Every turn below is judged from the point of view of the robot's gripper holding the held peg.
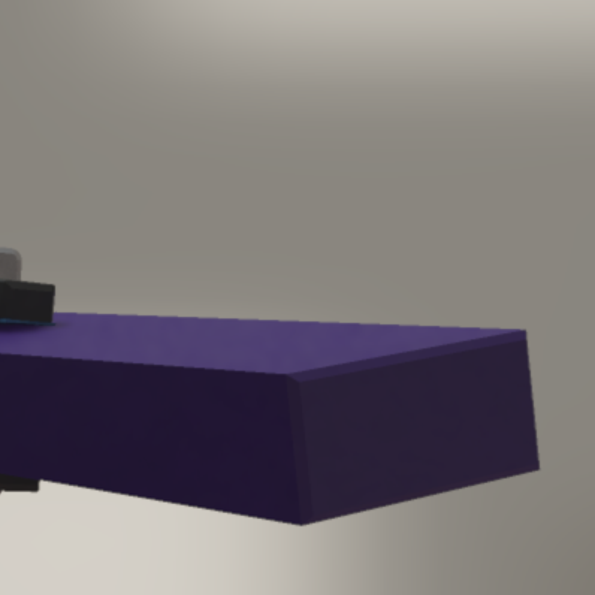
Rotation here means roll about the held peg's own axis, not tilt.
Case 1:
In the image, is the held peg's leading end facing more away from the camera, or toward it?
toward

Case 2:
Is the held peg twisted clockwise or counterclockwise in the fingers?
clockwise
